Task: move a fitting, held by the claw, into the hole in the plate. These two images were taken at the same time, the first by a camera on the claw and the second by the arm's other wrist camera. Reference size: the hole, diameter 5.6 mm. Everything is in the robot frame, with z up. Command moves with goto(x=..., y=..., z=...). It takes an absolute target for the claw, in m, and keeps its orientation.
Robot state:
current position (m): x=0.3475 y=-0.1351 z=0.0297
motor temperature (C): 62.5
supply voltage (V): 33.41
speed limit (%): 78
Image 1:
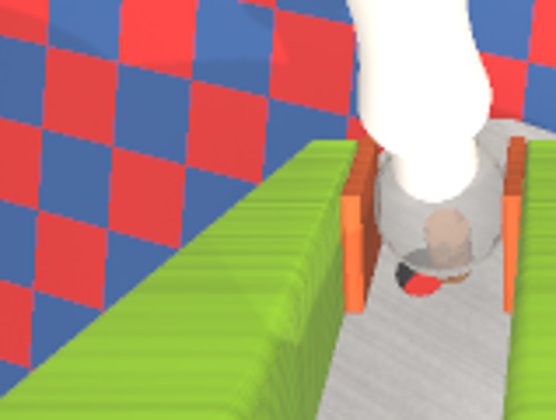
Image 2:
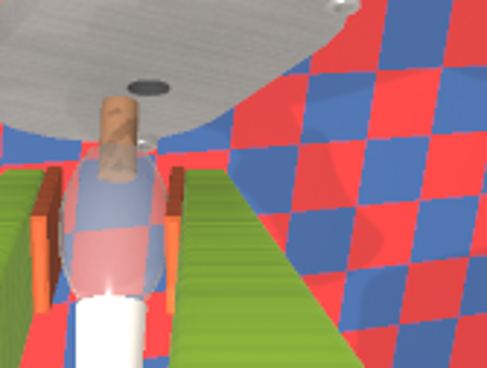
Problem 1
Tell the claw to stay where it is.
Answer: goto(x=0.3475, y=-0.1351, z=0.0297)
